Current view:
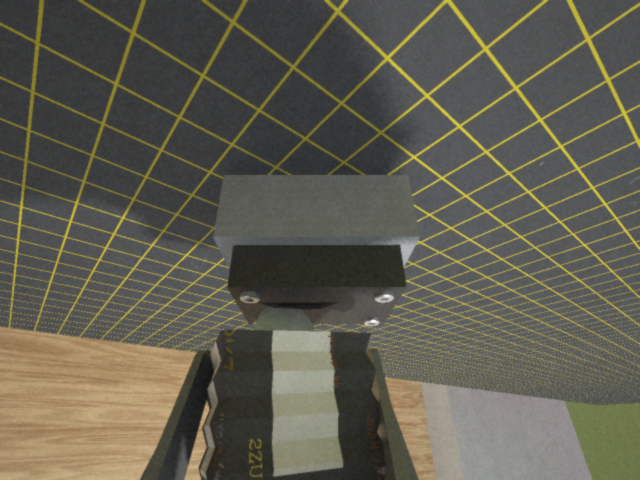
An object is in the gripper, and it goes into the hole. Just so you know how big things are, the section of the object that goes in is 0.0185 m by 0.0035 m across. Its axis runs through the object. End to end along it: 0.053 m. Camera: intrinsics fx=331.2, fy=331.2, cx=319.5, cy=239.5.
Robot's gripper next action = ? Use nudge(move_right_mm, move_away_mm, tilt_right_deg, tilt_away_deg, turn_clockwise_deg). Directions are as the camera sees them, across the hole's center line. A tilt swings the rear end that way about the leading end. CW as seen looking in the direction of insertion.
nudge(5.2, 2.6, -4, 0, -20)
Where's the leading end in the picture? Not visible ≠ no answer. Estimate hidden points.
(282, 309)
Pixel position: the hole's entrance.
(299, 305)
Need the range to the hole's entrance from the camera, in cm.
10.8 cm
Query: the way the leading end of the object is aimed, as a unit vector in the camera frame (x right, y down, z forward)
[-0.08, -0.86, 0.50]
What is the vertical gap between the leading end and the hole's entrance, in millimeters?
2.1 mm
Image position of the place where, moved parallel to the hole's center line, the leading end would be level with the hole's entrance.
(283, 302)
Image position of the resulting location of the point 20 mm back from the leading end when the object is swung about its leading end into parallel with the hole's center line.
(279, 379)
